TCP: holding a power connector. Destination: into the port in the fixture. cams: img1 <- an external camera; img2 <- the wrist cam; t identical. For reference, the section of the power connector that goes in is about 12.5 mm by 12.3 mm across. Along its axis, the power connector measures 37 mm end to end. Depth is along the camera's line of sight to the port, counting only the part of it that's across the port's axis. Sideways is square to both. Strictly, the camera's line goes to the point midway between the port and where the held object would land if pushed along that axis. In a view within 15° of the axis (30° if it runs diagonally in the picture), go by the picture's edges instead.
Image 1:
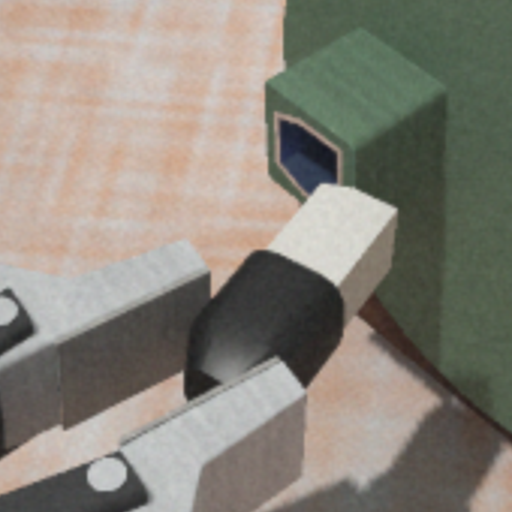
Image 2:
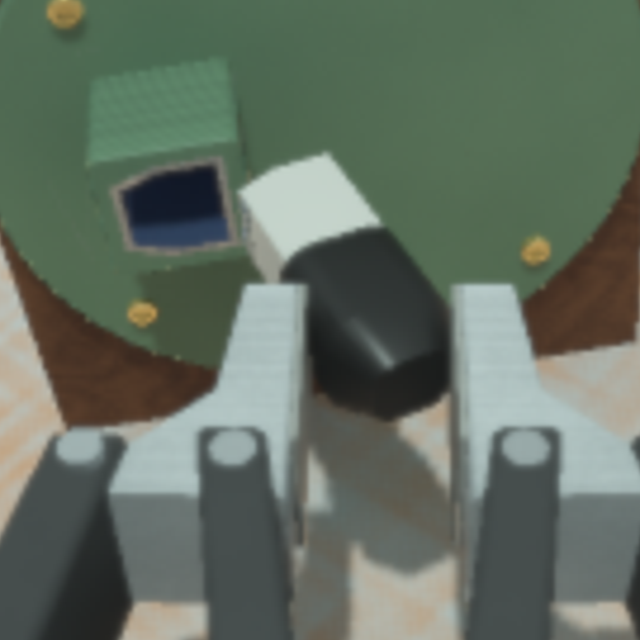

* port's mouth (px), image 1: [308, 162]
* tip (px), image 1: [357, 220]
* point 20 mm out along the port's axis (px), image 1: [202, 228]
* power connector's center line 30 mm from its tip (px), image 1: [243, 363]
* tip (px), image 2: [284, 204]
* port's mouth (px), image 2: [174, 210]
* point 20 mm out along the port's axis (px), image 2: [180, 313]
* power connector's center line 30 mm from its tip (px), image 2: [385, 348]
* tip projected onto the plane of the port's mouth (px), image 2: [282, 188]
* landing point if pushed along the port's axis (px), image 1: [374, 209]
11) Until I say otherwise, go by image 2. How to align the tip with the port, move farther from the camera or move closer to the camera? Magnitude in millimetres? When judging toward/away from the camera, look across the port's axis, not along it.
farther, 1.8 mm
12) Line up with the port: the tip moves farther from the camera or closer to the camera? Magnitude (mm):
farther, 1.8 mm
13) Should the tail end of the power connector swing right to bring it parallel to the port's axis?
no
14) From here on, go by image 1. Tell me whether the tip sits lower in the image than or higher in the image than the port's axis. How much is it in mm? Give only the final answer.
lower, 11.0 mm
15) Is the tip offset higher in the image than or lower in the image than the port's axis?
lower
